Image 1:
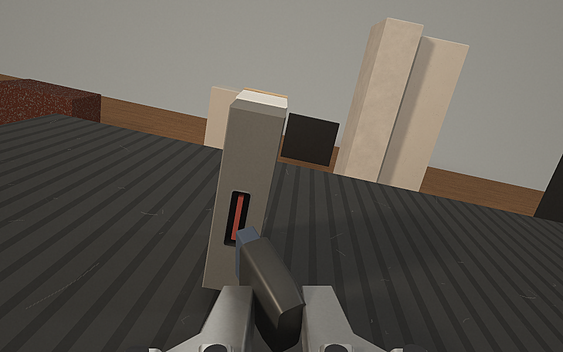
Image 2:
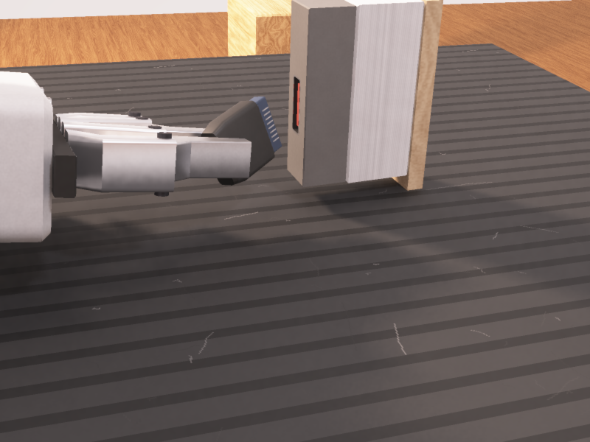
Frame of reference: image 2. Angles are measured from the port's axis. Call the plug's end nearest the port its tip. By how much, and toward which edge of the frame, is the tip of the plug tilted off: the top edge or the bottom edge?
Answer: 22.3° toward the top edge
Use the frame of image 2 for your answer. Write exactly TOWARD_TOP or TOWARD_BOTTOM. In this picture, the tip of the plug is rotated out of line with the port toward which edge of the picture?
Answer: TOWARD_TOP
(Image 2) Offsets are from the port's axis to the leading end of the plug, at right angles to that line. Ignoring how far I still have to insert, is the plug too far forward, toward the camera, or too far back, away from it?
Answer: It's too far forward.
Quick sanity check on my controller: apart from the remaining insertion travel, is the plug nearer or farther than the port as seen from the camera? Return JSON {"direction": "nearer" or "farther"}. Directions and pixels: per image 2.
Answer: {"direction": "nearer"}
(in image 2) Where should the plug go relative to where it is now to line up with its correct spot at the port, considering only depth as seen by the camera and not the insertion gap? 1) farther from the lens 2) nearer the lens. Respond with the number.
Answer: 1
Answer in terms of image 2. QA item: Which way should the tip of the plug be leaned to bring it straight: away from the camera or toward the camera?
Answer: The tip should be leaned 27.6° toward the camera.
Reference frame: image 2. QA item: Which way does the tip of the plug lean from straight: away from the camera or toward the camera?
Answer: The tip leans 27.6° away from the camera.
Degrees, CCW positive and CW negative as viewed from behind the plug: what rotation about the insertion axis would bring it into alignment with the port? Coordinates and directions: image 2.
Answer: -11.4°
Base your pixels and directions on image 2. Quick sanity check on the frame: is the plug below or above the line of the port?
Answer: Below
